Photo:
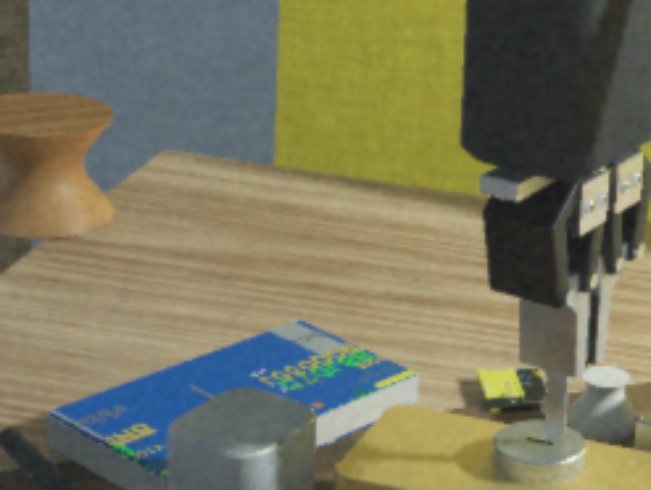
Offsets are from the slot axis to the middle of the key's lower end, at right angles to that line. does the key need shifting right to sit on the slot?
no
